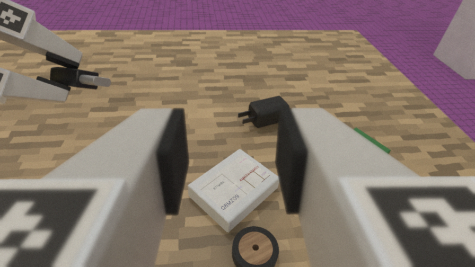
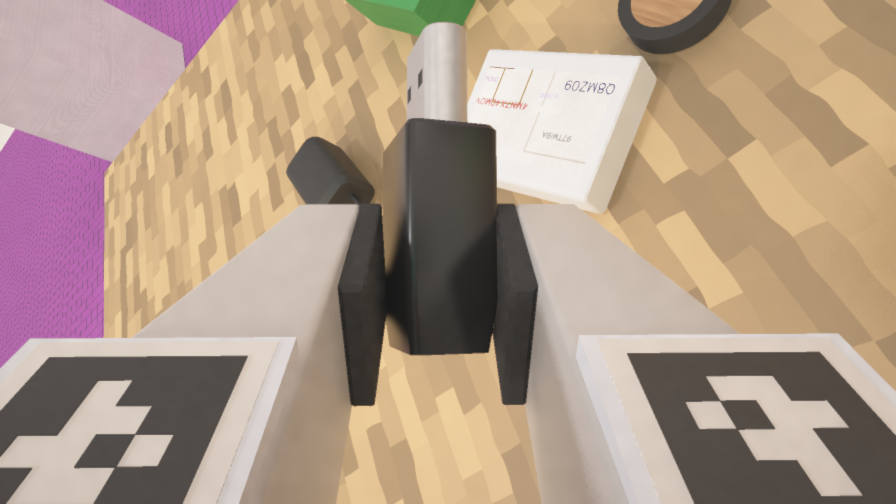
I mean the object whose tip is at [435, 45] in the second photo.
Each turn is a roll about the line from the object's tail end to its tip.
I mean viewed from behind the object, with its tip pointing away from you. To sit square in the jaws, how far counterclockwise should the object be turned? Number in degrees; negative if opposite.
16
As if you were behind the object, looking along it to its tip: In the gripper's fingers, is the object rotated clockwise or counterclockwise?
clockwise
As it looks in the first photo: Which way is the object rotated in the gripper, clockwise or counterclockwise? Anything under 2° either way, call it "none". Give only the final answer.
counterclockwise
